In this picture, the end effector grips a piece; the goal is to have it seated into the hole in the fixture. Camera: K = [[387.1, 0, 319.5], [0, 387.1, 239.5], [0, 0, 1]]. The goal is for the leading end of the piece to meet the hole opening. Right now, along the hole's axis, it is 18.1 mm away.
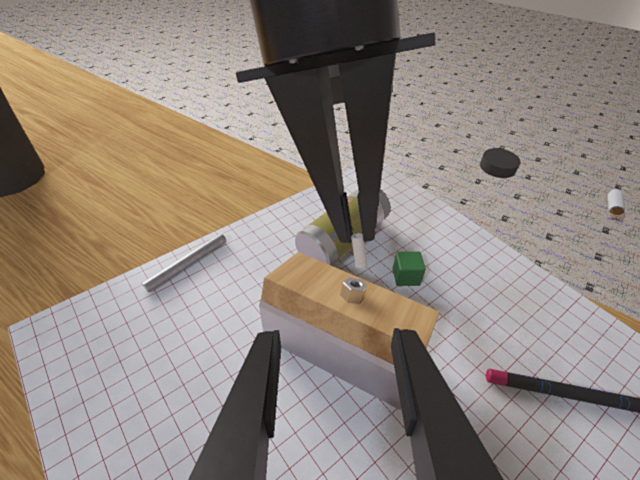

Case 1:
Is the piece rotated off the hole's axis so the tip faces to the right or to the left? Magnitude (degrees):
21 deg right
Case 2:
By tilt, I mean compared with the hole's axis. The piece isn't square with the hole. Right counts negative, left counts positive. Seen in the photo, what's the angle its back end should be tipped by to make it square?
-21°
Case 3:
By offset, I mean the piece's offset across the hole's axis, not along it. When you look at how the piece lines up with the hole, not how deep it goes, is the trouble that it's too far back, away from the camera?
No
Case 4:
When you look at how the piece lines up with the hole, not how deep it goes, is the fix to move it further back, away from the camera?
Yes
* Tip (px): [361, 265]
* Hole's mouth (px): [355, 283]
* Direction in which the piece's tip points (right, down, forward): [0.17, 0.90, 0.40]
